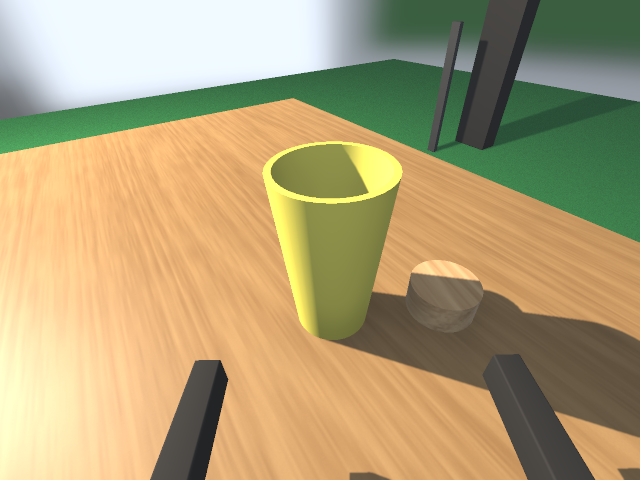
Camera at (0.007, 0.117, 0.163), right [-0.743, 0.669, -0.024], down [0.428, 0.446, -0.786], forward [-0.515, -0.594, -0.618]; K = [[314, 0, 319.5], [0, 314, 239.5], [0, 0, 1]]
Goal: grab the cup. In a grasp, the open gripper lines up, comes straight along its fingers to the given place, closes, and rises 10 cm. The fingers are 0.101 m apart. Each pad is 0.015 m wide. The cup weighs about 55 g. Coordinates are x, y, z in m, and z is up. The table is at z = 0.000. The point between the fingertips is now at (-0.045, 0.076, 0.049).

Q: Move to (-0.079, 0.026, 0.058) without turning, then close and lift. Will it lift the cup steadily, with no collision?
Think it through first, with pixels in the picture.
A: Open fingertips: (234, 252) and (428, 248)
Their height above the table: 0.058 m
Way in: clear.
The fingers overlap it by 0.021 m from their tips.
Width at the pads: 0.052 m
Once gripped, the pads press on it about 10° from head-on.
Weight: about 55 g
Center of mass: (331, 253)
The pads can hold that.
Answer: Yes
